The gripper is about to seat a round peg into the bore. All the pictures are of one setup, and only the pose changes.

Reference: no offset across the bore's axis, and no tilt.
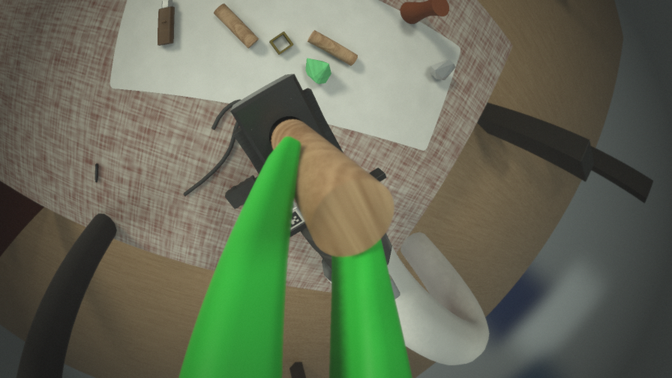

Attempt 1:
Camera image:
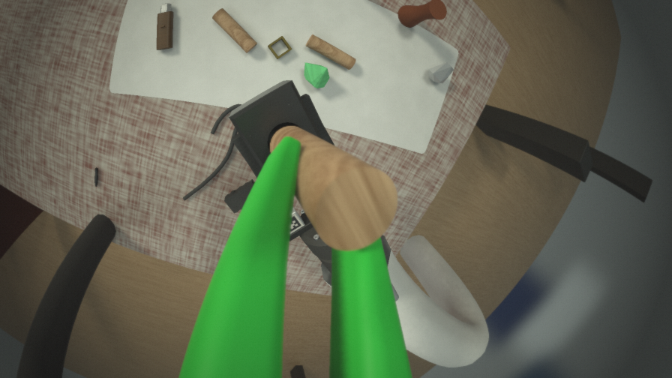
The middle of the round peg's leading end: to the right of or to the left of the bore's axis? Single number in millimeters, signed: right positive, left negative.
0

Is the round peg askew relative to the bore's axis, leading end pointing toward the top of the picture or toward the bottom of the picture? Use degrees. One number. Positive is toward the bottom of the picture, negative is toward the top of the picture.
+3

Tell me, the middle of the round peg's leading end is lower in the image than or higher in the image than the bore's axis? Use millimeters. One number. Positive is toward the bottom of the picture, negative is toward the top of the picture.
0

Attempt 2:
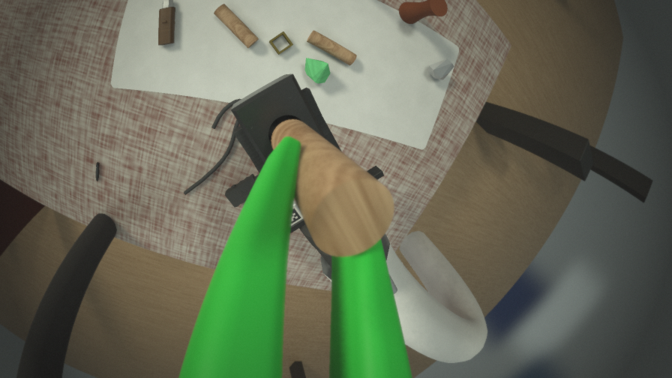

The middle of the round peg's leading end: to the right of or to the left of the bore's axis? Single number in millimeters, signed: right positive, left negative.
0

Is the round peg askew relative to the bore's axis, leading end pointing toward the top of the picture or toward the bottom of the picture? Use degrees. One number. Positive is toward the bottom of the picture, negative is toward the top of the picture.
0

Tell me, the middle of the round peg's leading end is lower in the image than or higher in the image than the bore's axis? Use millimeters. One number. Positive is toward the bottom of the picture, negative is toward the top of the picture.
0

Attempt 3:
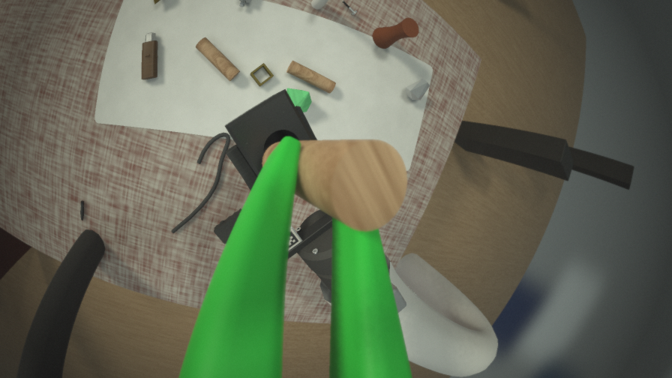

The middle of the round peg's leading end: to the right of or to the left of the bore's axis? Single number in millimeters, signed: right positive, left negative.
-3

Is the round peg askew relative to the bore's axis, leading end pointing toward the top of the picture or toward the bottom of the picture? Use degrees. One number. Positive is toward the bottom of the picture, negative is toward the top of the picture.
+5

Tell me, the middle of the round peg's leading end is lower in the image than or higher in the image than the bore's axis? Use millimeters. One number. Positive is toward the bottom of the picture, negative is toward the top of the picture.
+5

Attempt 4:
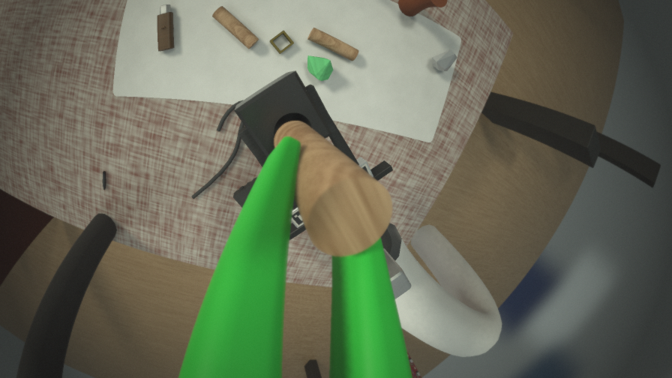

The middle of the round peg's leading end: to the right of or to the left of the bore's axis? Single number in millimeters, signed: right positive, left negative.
-1

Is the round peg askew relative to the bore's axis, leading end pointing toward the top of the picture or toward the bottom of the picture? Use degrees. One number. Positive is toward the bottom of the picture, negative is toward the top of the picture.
+1

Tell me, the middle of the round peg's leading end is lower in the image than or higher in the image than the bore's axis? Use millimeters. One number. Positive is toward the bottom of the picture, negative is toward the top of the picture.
+2

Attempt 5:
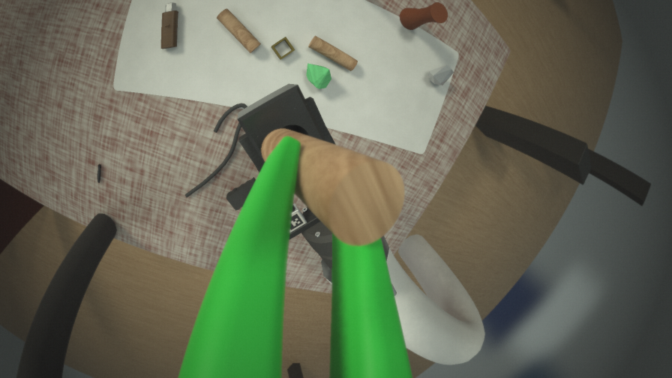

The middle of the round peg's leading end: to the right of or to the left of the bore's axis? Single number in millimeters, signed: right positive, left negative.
-8

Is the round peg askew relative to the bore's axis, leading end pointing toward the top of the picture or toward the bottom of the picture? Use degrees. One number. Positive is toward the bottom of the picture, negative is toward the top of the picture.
+5

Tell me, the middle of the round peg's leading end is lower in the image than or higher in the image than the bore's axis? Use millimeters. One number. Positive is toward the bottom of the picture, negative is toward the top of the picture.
-2

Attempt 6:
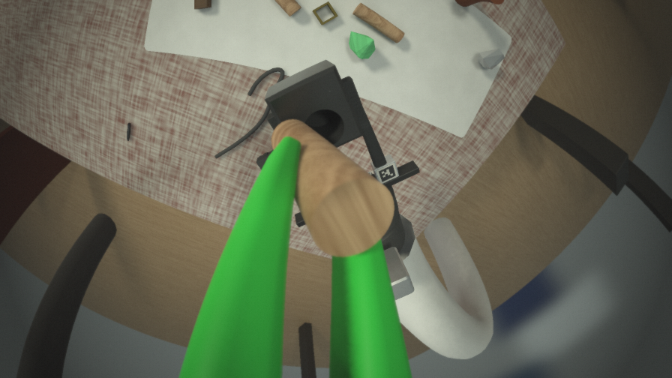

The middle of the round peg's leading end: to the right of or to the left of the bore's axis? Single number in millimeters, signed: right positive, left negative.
-17

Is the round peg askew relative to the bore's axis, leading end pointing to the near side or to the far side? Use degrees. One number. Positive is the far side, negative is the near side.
+7

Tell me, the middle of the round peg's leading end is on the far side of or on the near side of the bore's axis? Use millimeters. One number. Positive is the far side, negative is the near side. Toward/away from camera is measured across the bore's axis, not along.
0
